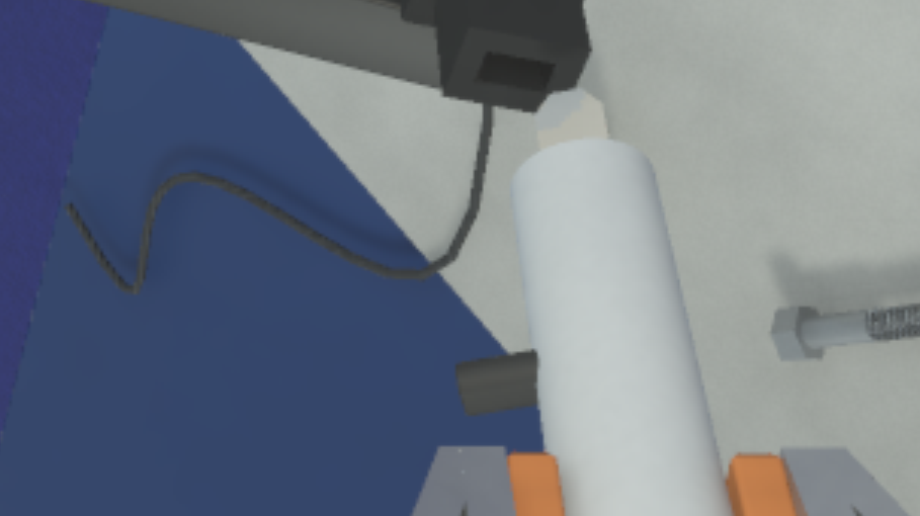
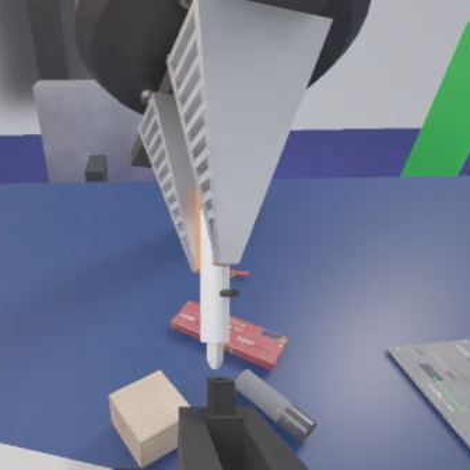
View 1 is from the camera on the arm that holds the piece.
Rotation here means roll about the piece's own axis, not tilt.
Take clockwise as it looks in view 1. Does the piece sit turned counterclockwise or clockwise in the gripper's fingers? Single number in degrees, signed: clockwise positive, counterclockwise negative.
-15

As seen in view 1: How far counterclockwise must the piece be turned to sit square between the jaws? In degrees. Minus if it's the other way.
-15

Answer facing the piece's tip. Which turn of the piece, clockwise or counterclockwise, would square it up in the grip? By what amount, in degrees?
Counterclockwise, 15°

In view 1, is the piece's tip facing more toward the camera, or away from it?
Away
